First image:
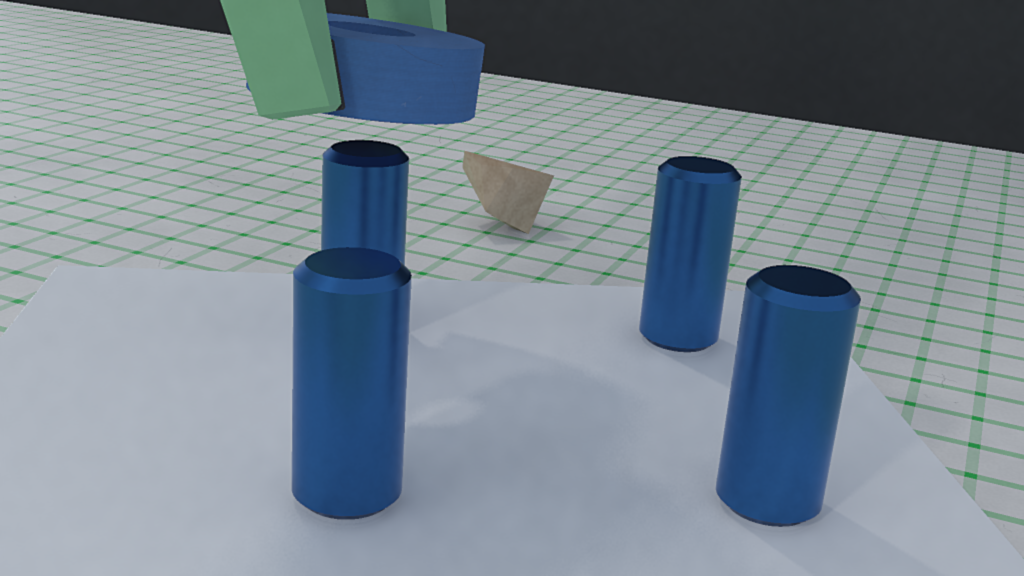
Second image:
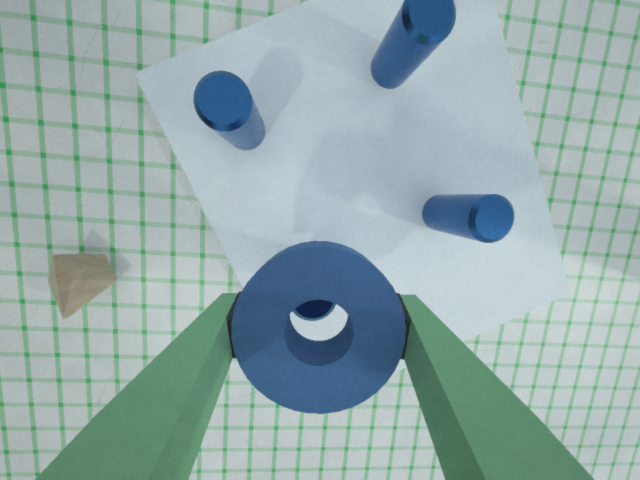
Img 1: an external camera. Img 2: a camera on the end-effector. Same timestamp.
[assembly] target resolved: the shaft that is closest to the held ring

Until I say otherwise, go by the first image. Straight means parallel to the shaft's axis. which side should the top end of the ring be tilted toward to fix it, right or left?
left
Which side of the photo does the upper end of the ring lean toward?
The right.
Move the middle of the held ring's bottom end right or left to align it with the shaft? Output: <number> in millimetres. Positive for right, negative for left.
1.3
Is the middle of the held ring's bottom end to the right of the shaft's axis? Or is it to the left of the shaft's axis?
left
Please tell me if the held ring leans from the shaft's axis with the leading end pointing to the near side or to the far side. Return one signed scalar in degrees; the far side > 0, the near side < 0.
-3.2
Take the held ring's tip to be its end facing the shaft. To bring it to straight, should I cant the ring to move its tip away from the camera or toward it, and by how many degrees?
Tip away from the camera, 3.2°
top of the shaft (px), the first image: (366, 148)
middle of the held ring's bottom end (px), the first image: (362, 100)
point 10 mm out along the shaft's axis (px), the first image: (367, 107)
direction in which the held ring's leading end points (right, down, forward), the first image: [-0.14, 0.95, 0.29]
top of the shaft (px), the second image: (313, 299)
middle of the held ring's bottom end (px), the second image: (318, 313)
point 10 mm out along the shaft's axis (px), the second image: (314, 309)
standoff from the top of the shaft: 11.8 mm
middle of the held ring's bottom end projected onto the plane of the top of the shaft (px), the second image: (316, 301)
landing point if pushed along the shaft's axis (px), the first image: (360, 148)
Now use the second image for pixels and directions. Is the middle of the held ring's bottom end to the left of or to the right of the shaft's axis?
right
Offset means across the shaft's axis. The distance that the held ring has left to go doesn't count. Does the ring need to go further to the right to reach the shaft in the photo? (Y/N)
N
